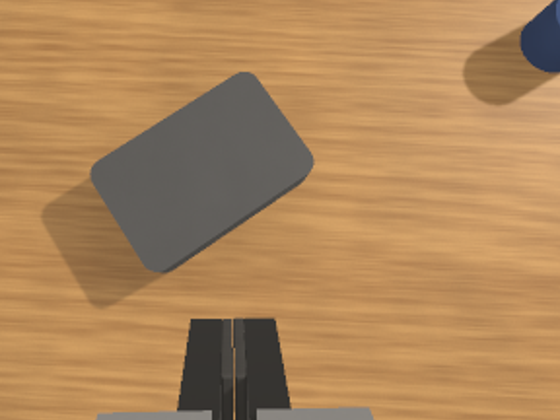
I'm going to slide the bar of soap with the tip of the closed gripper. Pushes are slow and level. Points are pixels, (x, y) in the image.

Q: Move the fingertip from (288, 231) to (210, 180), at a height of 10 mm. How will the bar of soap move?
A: It slides along with almost no turn.
